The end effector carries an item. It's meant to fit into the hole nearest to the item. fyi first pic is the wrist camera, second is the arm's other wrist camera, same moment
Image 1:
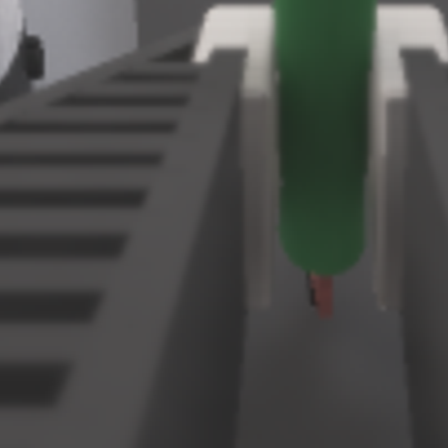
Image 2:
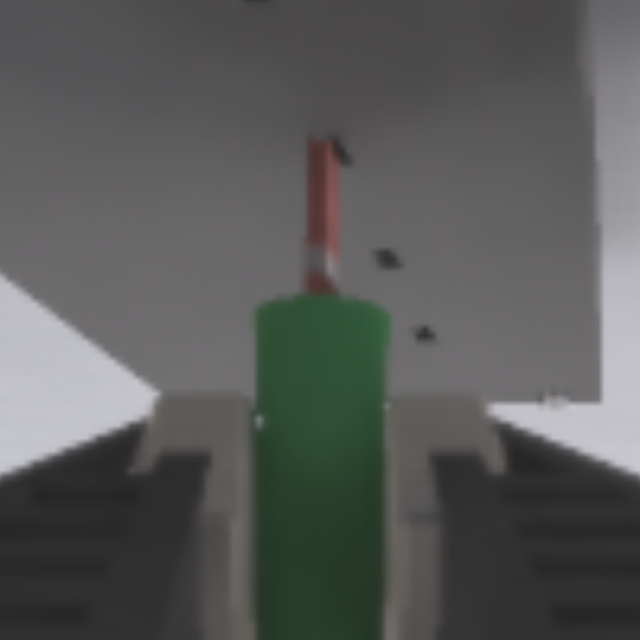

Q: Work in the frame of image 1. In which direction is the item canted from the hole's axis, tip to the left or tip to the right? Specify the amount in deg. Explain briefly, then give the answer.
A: Tip at (321, 297)
30 mm back along its center line: (323, 105)
If it were straight, that would be at (323, 105)
The difference has a component of 0.0 px to the right
At about 10.36 px/mm, that's 0.0 / 10.36 = 0.0 mm
Its tail end leans asin(0.0 / 30) = 0° that way
Answer: 0°
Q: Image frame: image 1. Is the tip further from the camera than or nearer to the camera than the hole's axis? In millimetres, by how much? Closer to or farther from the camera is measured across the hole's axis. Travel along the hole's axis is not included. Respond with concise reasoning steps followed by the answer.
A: Image 1: tip at (321, 297), hole at (316, 281)
Image 2: tip at (323, 153), hole at (331, 152)
Let g be the gap along the axis, d the offset away from image 1's camera, and s the offset to the right in image 1
s ≈ 0.6 mm
In image 1 it looks -1.7 mm out along the axis: 0.62 g + 0.79 d = -1.7
In image 2 it looks 0.1 mm out along the axis: 0.96 g + 0.29 d = 0.1
Solving: g = 1.0 mm, d = -2.9 mm
Answer: 2.9 mm nearer
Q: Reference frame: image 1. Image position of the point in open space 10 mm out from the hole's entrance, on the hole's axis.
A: (316, 224)
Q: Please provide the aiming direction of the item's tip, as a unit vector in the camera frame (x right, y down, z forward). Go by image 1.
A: [-0.01, 0.72, 0.69]
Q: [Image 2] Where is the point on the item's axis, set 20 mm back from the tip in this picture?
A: (321, 439)
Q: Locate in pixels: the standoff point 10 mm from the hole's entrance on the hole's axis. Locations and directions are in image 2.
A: (330, 290)
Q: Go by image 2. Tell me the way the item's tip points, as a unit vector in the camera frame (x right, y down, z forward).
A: [0.01, -0.99, 0.12]
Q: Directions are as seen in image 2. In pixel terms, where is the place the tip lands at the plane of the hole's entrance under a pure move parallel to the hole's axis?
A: (323, 139)
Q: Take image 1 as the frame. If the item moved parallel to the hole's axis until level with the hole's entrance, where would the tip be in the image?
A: (321, 302)
